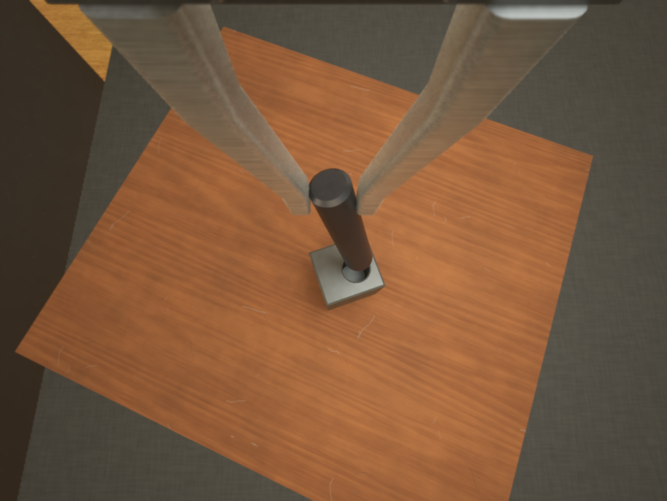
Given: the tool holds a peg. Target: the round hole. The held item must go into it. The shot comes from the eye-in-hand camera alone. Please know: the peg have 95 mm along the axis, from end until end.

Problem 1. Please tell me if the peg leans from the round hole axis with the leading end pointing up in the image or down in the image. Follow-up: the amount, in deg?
7° down
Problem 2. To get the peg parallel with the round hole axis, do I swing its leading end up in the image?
Yes
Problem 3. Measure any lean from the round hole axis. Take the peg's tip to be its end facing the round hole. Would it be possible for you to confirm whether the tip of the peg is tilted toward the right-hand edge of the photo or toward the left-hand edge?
It is tilted toward the right-hand edge.
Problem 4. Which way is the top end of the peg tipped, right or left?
It's tipped left.
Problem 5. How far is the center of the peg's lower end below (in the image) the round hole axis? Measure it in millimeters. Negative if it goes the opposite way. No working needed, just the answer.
-1
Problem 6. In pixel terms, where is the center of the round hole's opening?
[355, 268]
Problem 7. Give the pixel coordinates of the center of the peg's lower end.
[358, 258]
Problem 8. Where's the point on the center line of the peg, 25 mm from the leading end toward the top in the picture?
[353, 245]
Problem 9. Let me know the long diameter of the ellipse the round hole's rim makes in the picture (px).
28
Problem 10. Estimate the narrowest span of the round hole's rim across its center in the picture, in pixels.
27
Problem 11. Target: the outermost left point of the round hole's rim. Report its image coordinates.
[342, 268]
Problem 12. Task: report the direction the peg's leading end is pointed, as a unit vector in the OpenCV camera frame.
[0.21, 0.36, 0.91]
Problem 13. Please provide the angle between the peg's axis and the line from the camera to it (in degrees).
21
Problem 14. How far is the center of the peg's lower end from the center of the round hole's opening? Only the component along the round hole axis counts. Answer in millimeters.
Unclear when looking along the axis: about 18 to 43 mm. A look from the side would settle it.
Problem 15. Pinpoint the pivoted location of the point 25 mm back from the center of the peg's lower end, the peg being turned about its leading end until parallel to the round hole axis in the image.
[362, 250]
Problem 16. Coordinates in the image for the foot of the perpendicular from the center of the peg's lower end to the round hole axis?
[358, 260]
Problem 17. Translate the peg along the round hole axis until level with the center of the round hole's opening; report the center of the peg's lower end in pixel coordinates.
[355, 266]
